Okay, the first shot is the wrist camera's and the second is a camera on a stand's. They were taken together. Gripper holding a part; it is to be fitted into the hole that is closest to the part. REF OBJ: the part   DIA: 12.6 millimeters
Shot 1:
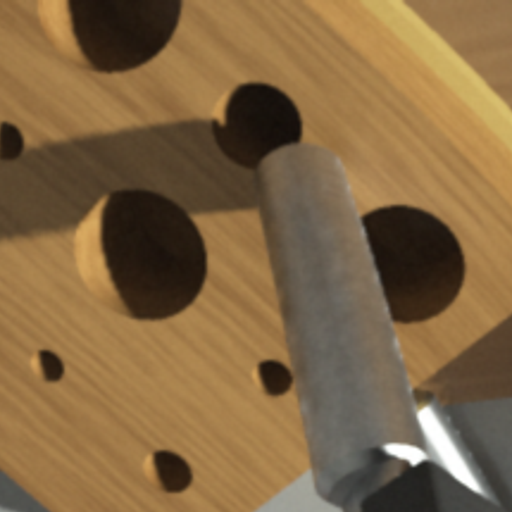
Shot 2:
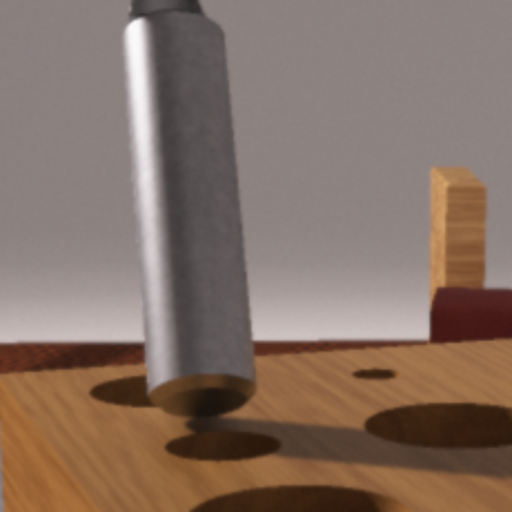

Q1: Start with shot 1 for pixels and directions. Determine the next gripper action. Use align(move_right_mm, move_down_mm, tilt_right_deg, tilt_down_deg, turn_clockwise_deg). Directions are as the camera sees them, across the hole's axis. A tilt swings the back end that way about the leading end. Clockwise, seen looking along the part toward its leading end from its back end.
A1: align(-6.6, -5.6, -22, -25, 0)

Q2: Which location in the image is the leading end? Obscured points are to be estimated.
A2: (296, 173)

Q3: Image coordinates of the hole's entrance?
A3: (256, 126)

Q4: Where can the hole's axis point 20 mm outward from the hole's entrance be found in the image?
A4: (213, 156)

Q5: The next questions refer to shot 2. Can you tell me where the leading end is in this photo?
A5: (204, 403)

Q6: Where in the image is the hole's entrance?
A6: (223, 445)

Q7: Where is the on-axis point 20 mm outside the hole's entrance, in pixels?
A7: (221, 271)

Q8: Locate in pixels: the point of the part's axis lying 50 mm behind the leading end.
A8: (173, 33)

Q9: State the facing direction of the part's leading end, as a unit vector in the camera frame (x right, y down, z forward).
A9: [0.15, 0.93, -0.33]

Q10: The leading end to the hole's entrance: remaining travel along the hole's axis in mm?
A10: 3.0 mm

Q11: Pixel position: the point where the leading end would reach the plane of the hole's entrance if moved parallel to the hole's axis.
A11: (204, 427)

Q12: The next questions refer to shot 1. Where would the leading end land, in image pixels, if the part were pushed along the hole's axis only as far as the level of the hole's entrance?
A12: (301, 168)
